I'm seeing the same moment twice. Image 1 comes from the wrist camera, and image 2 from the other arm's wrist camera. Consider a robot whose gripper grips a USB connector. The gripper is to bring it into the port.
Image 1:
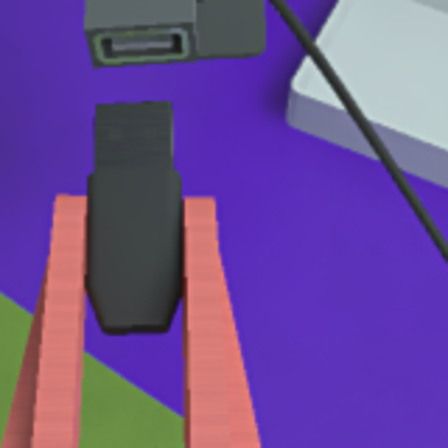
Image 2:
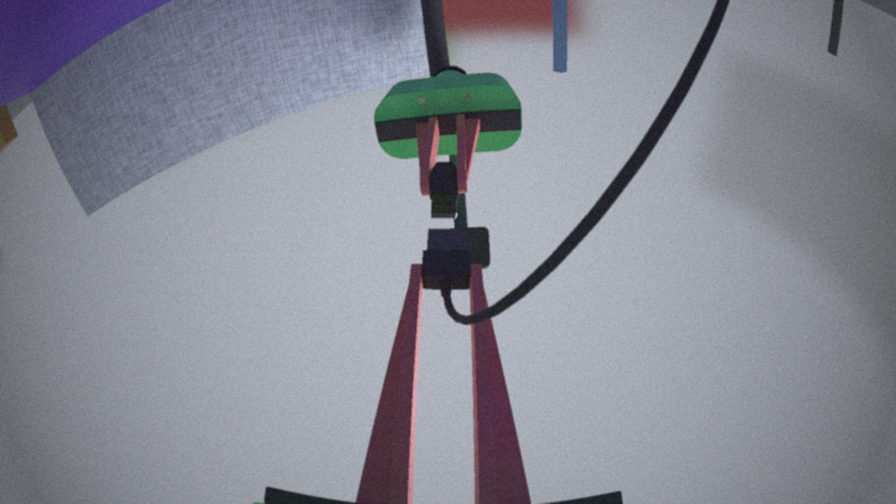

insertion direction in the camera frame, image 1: [0.01, -0.83, 0.55]
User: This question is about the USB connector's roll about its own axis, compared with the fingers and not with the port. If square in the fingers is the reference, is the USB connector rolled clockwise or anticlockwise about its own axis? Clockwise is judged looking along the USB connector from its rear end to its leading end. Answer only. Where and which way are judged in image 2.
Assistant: anticlockwise
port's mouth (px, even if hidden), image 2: [446, 236]
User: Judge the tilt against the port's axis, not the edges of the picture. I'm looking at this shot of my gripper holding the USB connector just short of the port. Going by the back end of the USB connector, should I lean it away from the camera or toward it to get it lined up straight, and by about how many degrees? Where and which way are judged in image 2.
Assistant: Away from the camera, 8.1°
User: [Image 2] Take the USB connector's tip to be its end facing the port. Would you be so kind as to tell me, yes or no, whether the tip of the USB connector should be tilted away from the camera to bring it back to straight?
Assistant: No
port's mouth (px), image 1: [141, 45]
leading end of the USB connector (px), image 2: [443, 215]
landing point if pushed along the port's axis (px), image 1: [135, 66]
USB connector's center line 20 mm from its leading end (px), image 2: [444, 185]
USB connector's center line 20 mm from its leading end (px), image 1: [134, 226]
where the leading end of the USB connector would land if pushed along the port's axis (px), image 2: [443, 228]
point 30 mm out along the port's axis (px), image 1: [140, 208]
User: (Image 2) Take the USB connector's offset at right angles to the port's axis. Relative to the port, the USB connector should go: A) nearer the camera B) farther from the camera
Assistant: B
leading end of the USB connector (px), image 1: [134, 108]
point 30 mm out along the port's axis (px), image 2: [447, 195]
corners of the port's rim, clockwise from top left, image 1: [99, 37], [180, 32], [183, 54], [104, 58]
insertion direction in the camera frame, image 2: [-0.01, 0.74, -0.67]
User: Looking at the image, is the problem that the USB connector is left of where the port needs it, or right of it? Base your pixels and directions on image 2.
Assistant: It's left of it.
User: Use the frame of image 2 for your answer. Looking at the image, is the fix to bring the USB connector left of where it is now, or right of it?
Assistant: The fix is to bring it right.
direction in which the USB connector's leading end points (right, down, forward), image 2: [-0.01, 0.83, -0.56]
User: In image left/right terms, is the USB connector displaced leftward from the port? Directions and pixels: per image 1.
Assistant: Yes
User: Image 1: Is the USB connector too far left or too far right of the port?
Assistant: left
